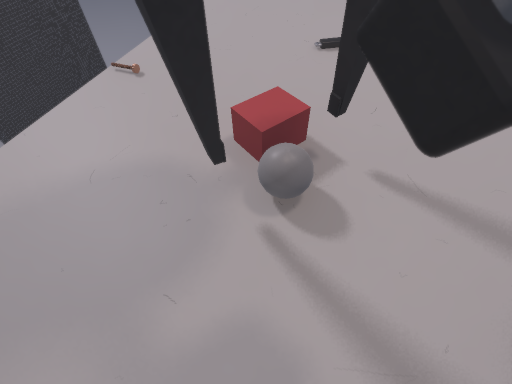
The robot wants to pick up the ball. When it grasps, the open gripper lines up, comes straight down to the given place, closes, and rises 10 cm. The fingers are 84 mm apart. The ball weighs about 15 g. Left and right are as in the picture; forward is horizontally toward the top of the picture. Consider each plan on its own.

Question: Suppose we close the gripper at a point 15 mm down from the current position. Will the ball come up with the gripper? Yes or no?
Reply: No

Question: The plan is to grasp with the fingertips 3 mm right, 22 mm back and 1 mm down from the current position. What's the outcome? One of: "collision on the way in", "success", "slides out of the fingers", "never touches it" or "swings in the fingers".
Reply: slides out of the fingers

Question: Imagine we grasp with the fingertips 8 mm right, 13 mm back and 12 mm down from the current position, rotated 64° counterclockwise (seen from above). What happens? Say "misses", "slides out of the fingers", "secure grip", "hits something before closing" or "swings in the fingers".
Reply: hits something before closing

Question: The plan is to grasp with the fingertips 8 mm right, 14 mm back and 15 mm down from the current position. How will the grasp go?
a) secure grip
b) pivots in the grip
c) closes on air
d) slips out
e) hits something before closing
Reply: a
